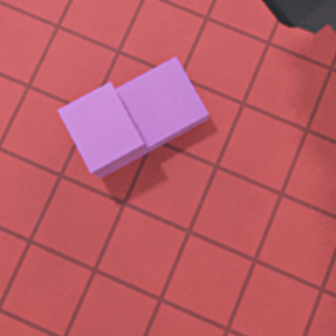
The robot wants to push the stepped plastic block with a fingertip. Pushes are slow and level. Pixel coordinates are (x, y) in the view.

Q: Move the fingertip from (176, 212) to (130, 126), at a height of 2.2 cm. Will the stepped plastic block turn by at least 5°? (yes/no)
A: no
